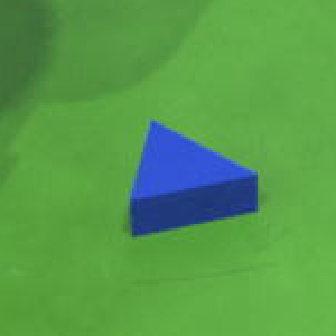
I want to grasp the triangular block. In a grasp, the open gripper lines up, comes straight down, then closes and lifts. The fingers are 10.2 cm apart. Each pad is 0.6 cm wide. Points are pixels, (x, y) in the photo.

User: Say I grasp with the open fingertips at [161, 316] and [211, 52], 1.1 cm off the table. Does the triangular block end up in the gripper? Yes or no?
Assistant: Yes
